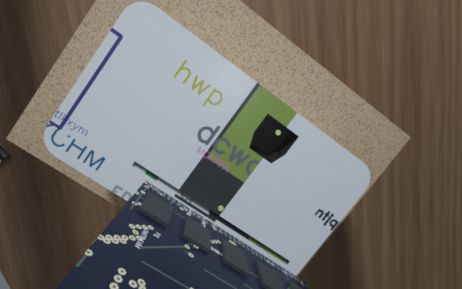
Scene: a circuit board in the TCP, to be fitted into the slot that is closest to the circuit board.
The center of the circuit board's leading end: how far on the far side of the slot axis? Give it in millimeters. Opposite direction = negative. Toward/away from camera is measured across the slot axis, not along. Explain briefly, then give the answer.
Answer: Leading end at (228, 235), slot at (215, 215)
Gap along the axis ≈ 5.0 mm
Pushed straight in, it lands at (228, 227)
Its miss has a component of 11.7 px farther from the camera
Scale that way ≈ 2.42 px/mm
Offset = 11.7 / 2.42 = 4.8 mm
Answer: 4.8

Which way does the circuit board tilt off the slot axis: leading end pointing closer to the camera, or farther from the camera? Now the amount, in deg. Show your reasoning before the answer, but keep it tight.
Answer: If it were straight, the circuit board would be seen about 32° from end-on
It's seen about 27° from end-on
Its tail end leans 32 - 27 = 5° closer to the camera, so its leading end points farther from the camera
Answer: 5 degrees farther

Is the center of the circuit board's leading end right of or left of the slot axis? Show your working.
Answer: Leading end at (228, 235), slot at (215, 215)
Gap along the axis ≈ 5.0 mm
Pushed straight in, it lands at (228, 227)
Its miss has a component of 13.5 px right
Scale that way ≈ 2.61 px/mm
Offset = 13.5 / 2.61 = 5.2 mm
Answer: Right

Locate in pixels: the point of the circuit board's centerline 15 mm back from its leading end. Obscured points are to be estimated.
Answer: (231, 258)

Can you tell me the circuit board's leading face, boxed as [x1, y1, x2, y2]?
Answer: [146, 182, 301, 282]

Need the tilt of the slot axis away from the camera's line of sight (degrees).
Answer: 29

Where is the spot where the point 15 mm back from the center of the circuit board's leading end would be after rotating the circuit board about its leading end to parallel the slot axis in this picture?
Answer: (228, 262)

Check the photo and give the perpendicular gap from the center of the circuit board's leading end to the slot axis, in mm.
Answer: 7.1
